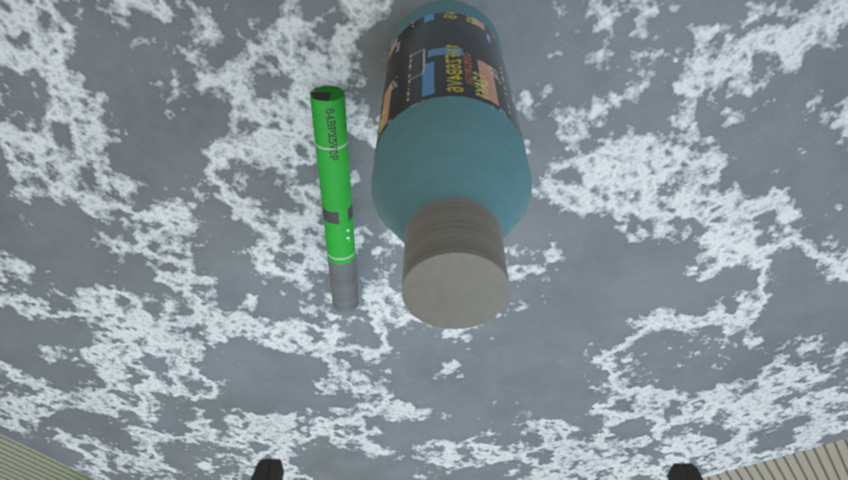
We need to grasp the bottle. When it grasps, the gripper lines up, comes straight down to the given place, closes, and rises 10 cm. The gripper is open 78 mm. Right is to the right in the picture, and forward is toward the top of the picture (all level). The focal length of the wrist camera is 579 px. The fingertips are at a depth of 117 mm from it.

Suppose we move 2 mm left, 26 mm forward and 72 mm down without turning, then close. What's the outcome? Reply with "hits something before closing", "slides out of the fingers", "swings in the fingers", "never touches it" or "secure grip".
never touches it
